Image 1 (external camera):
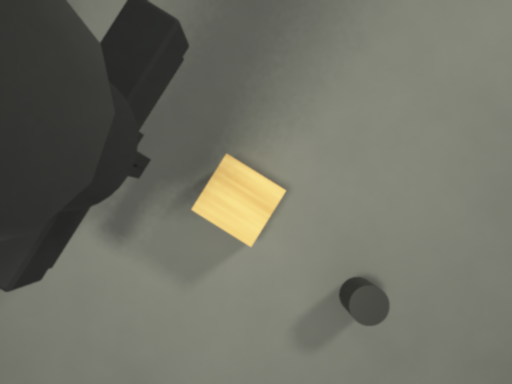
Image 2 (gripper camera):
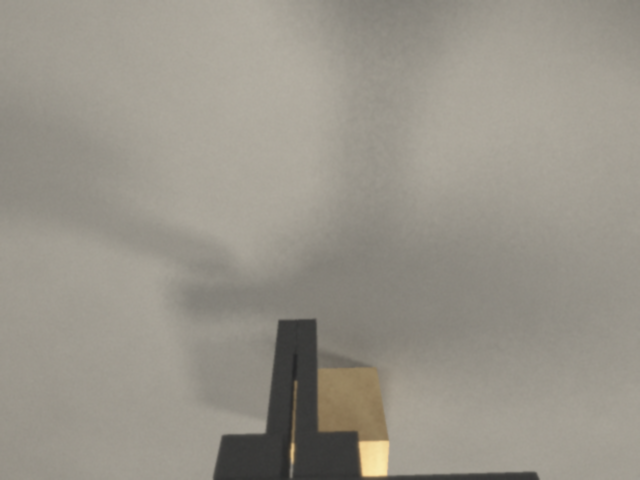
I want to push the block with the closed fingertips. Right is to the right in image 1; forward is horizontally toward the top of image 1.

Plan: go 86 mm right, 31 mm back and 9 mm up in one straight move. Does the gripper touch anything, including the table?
Yes.
